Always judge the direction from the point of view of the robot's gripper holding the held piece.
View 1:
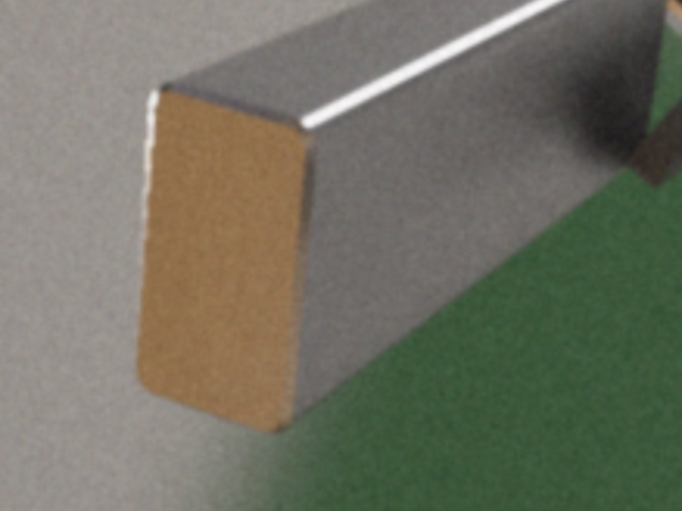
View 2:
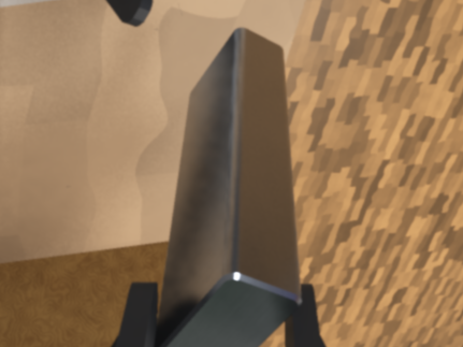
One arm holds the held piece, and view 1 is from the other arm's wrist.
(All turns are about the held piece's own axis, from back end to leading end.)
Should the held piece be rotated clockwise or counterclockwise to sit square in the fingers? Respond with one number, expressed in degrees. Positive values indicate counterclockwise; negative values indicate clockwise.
28
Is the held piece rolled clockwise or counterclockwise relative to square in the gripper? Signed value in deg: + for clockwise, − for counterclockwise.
28
